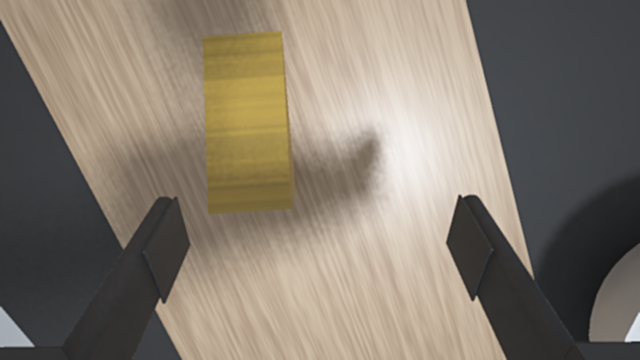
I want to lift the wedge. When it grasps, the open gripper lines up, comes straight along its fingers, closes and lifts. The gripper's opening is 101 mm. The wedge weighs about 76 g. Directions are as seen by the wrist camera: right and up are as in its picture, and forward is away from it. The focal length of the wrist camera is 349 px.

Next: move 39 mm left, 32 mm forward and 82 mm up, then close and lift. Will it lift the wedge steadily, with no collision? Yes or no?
No

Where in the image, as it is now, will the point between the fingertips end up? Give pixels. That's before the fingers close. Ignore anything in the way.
(236, 37)

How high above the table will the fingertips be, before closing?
39 mm

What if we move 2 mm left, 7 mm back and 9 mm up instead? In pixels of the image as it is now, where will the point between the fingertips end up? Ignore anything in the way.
(311, 197)

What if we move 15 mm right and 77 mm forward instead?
(343, 205)

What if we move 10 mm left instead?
(291, 220)

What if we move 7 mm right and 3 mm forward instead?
(335, 219)

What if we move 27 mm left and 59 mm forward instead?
(269, 208)

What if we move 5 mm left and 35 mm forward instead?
(309, 212)

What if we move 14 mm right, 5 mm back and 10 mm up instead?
(357, 194)
